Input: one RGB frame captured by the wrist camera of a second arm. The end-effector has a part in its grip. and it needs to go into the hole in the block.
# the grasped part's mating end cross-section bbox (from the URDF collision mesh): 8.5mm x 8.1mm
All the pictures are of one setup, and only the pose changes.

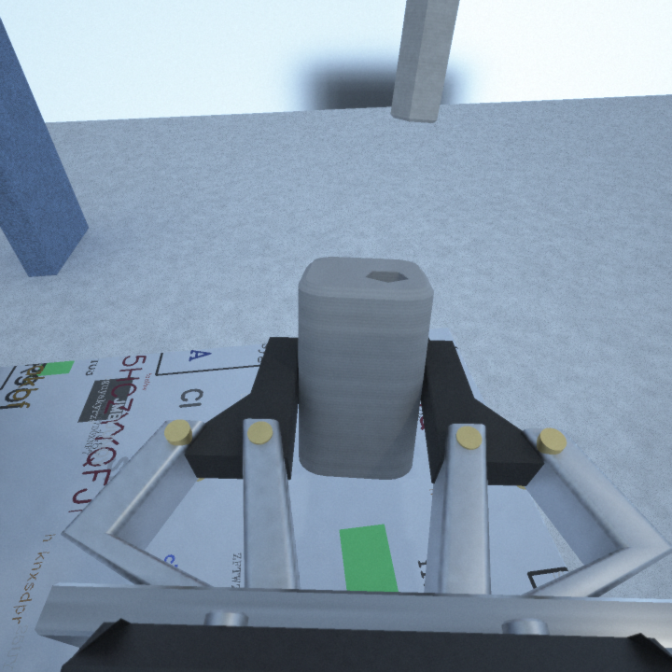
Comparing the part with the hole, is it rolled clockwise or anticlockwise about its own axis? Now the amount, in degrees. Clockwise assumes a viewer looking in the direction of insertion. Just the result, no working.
19° clockwise
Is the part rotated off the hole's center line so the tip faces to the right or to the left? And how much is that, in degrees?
5° left
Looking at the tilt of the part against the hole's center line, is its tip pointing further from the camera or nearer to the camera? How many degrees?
9° further
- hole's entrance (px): (386, 275)
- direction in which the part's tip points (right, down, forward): [-0.09, 0.84, 0.54]
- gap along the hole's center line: 29 mm

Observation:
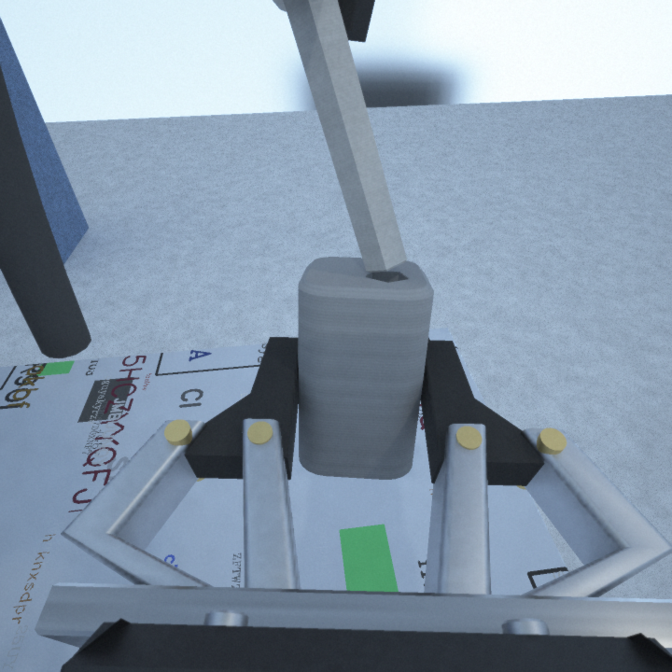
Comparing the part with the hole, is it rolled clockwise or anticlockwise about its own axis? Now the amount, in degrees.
4° clockwise
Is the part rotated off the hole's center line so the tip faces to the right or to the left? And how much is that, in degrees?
20° right
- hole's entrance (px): (386, 275)
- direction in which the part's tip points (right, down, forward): [0.31, 0.88, 0.36]
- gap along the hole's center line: 2 mm

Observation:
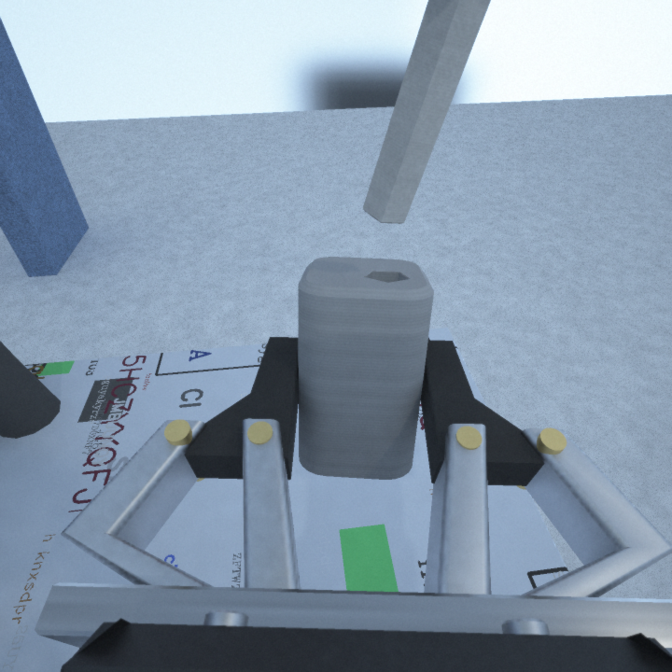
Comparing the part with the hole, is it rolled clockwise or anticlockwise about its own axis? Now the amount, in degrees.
7° clockwise
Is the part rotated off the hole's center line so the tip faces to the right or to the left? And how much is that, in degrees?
15° left
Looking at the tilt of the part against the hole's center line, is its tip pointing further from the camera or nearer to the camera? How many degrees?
16° further
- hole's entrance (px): (386, 275)
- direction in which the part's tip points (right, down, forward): [-0.25, 0.73, 0.63]
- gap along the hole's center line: 12 mm

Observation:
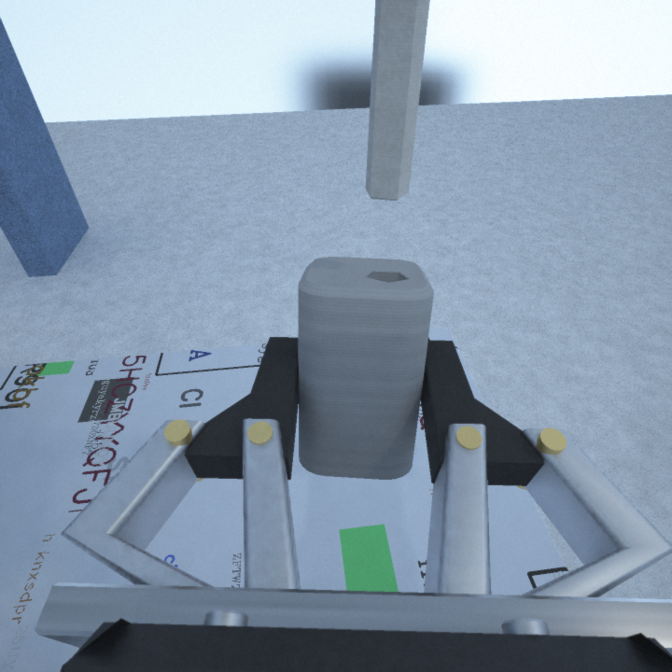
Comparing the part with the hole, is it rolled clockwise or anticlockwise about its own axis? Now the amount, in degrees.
27° anticlockwise
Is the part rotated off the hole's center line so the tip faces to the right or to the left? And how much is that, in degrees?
1° left
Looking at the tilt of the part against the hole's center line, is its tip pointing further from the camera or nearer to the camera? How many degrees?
13° further
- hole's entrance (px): (386, 275)
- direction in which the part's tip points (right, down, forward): [-0.01, 0.81, 0.59]
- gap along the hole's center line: 16 mm

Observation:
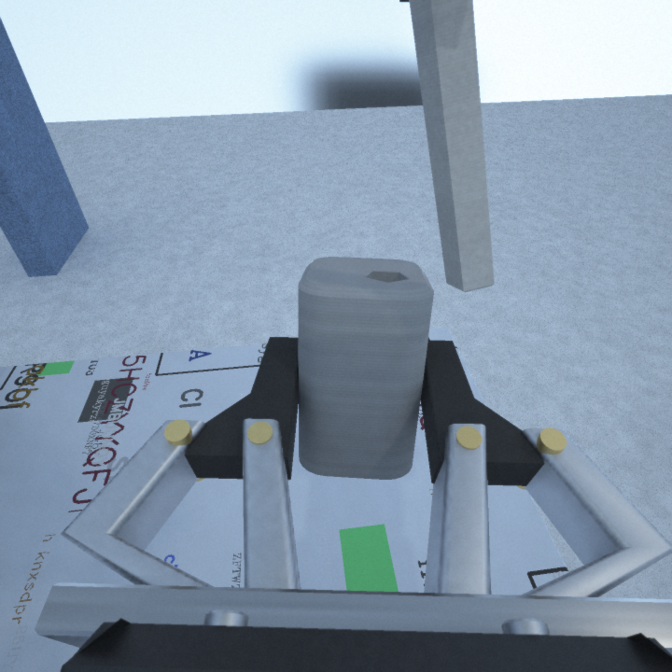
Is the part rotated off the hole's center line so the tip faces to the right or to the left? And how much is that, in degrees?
14° right
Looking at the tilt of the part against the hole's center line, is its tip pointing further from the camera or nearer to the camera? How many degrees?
9° further
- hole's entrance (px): (386, 275)
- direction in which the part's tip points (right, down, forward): [0.24, 0.85, 0.47]
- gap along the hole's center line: 3 mm

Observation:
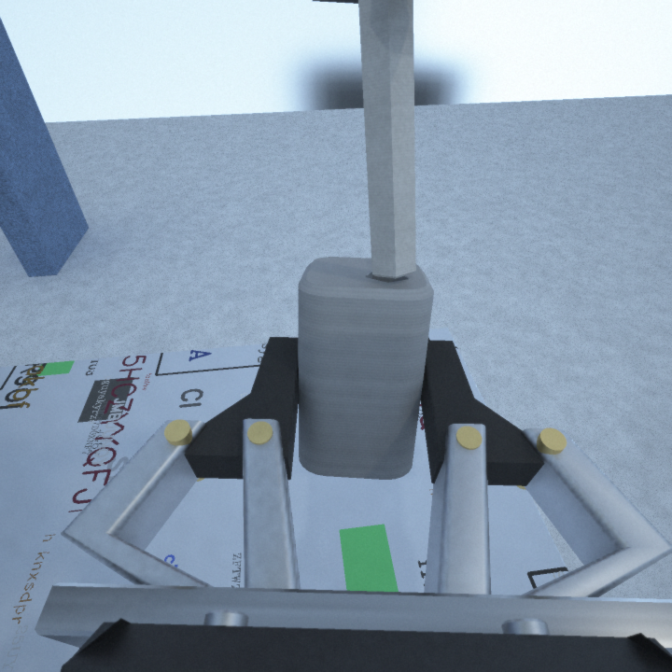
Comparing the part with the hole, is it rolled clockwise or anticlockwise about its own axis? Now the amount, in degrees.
2° anticlockwise
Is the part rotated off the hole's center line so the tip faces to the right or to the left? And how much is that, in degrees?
6° right
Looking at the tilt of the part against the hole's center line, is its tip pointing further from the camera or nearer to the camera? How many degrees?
1° further
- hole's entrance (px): (386, 275)
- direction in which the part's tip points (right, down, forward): [0.08, 0.92, 0.39]
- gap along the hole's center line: 2 mm

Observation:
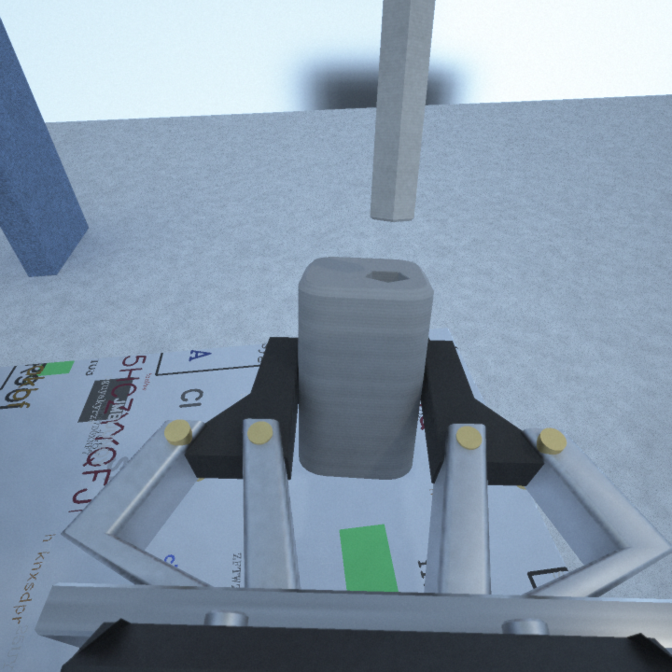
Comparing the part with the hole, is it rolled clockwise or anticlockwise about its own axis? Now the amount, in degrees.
0°
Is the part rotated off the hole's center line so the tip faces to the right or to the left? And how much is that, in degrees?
0°
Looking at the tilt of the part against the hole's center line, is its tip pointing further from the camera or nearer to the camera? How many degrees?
0°
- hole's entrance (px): (386, 275)
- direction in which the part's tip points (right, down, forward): [-0.03, 0.92, 0.39]
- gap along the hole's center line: 11 mm

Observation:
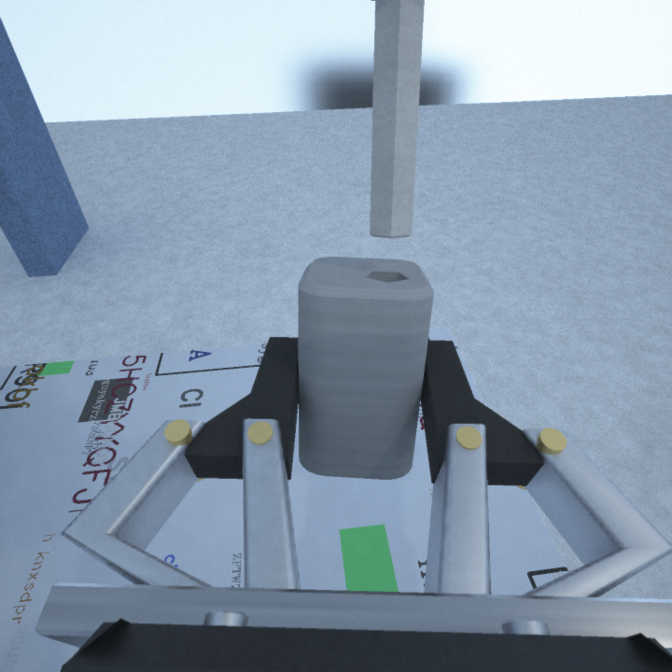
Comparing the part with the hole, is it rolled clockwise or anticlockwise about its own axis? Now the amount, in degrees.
2° clockwise
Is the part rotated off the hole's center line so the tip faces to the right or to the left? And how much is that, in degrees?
2° right
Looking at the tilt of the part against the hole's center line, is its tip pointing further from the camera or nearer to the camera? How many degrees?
3° nearer
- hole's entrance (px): (386, 275)
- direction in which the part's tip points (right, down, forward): [0.00, 0.94, 0.34]
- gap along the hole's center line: 8 mm
